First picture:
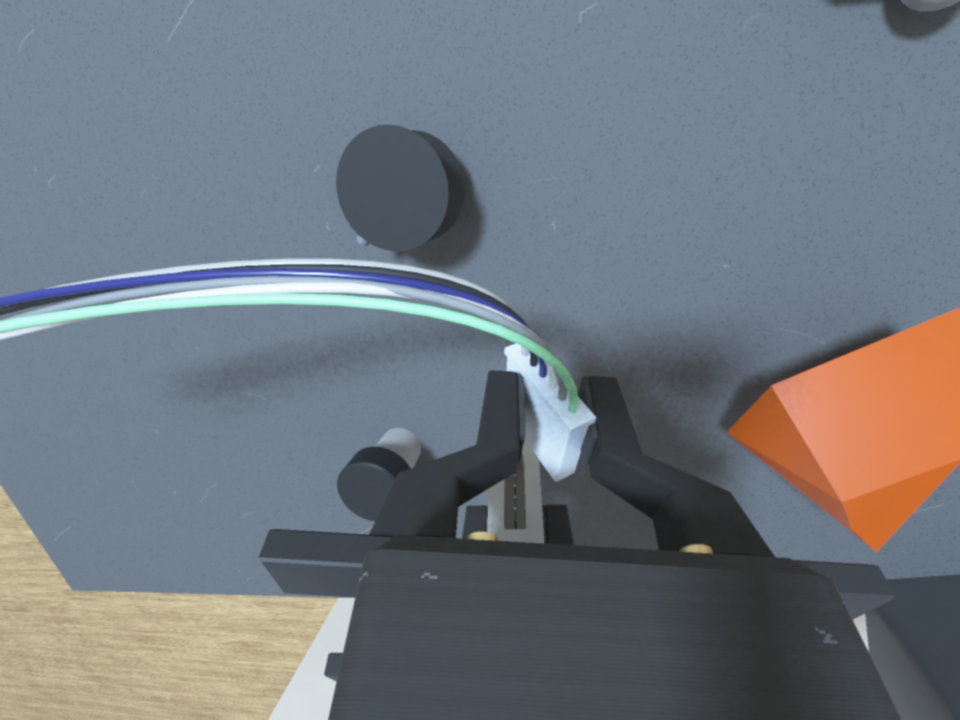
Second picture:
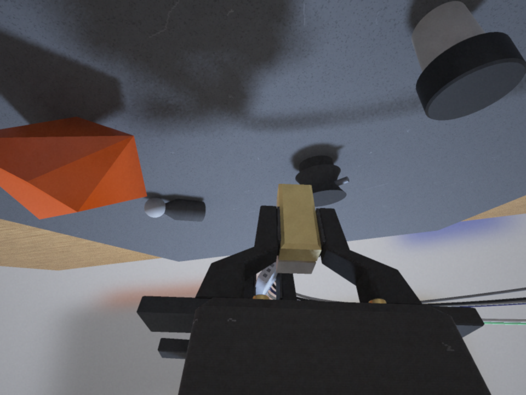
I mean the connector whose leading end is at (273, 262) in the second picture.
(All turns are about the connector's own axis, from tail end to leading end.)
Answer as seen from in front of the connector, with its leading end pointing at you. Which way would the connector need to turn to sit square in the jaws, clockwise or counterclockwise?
counterclockwise
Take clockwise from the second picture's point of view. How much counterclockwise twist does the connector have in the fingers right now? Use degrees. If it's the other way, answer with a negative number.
-31
